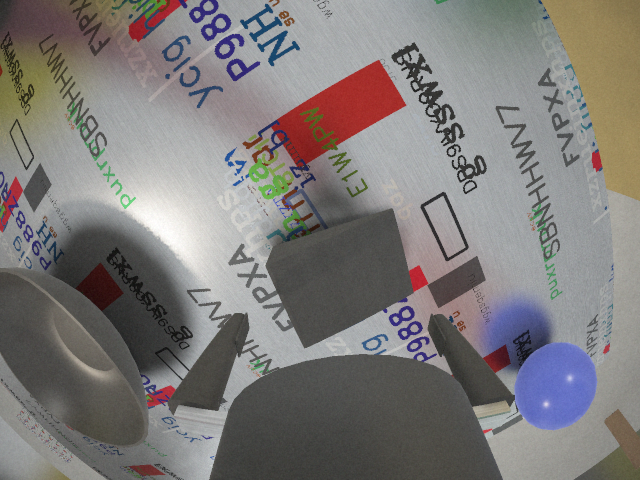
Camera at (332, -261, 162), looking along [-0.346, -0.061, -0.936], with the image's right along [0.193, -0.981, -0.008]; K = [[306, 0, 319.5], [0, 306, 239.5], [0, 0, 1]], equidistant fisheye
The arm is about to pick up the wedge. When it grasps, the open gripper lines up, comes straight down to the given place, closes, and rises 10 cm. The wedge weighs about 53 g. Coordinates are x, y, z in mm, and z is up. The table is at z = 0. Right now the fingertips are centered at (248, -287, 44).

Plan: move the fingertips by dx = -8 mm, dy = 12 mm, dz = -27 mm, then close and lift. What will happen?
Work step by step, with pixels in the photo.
Open fingertips: (236, 299) and (390, 302)
Their height above the table: 17 mm
Way in: clear.
The fingers overlap it by 10 mm from their tips.
They meet a corner or a slope.
That's too steep for friction to hold.
Answer: It slips out of the fingers as they lift.
